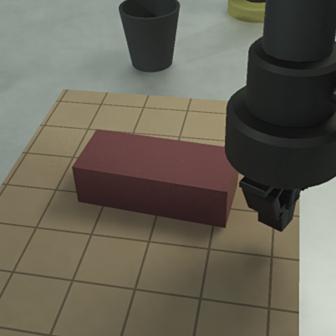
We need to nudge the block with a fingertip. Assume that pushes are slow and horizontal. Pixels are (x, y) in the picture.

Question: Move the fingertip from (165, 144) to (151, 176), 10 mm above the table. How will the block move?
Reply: It slides, and turns counterclockwise by about 25° (seen from above).
